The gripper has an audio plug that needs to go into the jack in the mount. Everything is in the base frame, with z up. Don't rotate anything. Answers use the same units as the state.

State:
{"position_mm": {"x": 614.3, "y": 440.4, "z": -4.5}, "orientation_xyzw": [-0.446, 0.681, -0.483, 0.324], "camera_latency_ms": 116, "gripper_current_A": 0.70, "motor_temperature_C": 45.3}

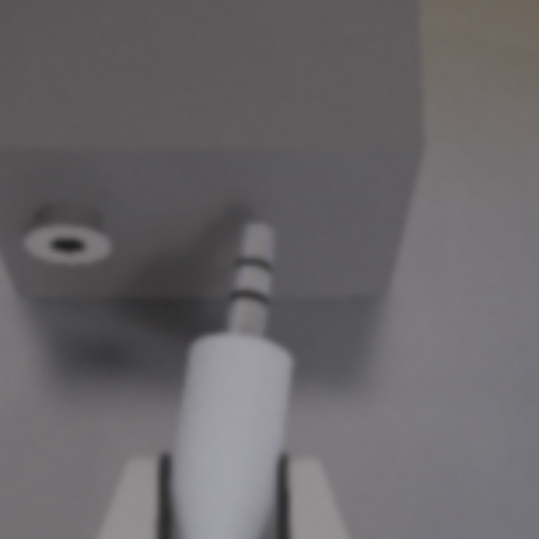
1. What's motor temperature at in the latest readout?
45.3 C
